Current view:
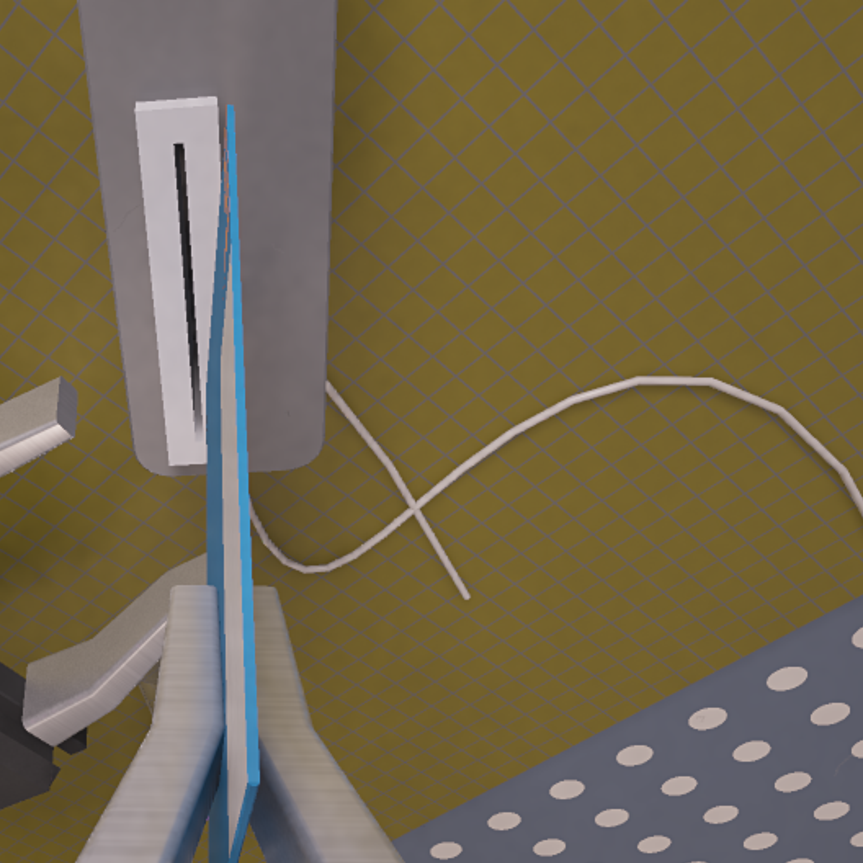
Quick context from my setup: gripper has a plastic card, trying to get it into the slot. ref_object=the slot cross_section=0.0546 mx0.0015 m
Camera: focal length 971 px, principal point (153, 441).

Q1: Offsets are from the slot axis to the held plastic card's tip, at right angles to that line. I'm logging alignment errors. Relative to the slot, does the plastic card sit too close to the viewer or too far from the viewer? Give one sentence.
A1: It sits too close to the viewer.
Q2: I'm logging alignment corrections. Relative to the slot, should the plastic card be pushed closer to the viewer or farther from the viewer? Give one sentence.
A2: It should be pushed farther from the viewer.
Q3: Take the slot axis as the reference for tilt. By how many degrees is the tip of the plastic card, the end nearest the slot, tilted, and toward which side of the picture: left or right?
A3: 2° to the right
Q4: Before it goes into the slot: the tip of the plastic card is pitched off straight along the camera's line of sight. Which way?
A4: Toward the lens
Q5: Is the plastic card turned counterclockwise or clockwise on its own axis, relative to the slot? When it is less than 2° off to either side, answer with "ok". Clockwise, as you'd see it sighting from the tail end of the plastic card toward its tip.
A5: Clockwise
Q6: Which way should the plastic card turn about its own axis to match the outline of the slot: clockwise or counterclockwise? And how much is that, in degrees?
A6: 6° counterclockwise
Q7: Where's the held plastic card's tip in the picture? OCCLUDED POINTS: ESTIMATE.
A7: (217, 265)
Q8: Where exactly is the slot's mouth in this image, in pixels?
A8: (190, 308)
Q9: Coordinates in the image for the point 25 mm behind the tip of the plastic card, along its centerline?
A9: (220, 392)
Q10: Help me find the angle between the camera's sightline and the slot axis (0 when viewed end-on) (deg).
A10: 30
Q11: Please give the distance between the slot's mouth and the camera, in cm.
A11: 15.8 cm
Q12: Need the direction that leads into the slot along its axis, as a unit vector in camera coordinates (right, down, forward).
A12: [0.02, -0.61, 0.79]
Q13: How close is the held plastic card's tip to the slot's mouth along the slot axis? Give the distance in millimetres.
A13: 6.7 mm
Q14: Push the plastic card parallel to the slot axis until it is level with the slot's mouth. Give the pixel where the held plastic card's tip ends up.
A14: (216, 245)
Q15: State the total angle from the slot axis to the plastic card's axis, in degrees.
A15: 14
